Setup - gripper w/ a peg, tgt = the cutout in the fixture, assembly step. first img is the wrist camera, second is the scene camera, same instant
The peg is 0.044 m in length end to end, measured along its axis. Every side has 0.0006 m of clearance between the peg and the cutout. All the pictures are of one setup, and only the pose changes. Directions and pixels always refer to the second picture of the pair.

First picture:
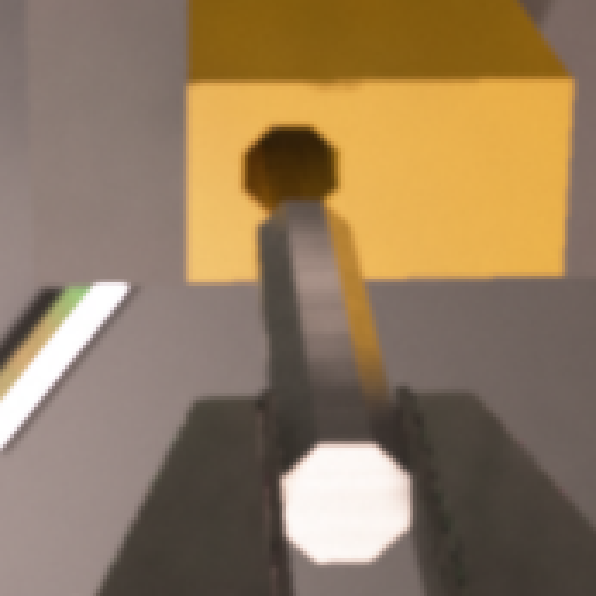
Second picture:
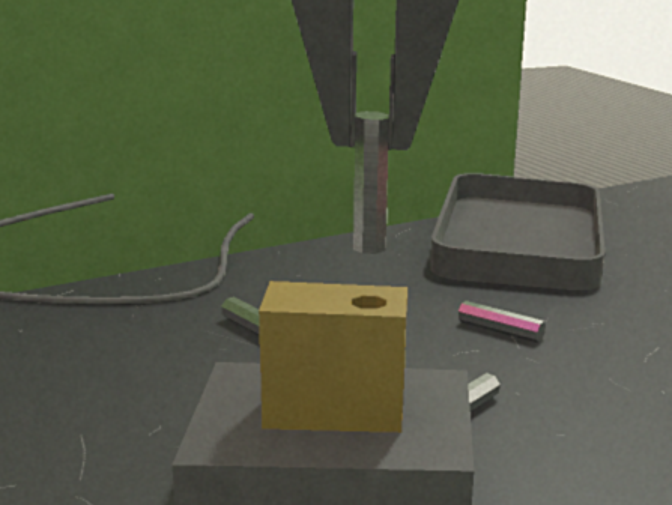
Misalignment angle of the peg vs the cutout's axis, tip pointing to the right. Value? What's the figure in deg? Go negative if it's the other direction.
0
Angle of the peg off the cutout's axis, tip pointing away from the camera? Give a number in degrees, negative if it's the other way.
0

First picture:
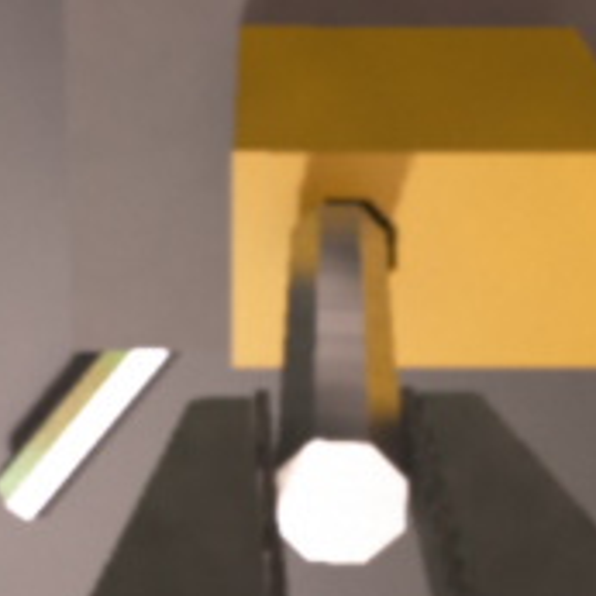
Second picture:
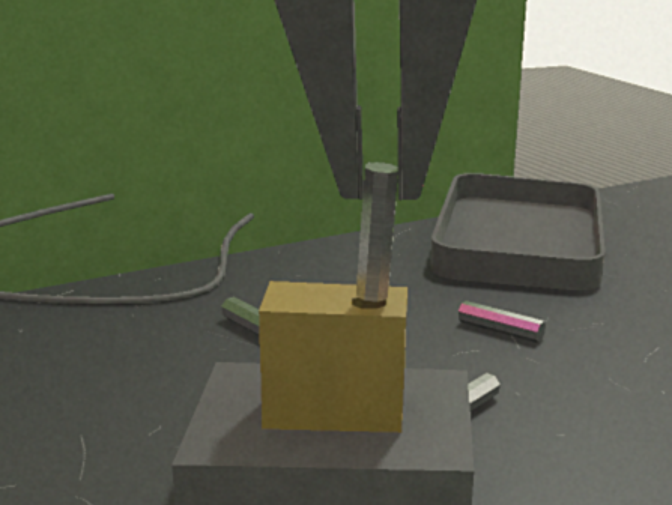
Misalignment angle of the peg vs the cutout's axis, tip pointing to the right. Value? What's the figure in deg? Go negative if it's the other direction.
-3
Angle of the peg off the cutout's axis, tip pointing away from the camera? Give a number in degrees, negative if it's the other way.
1
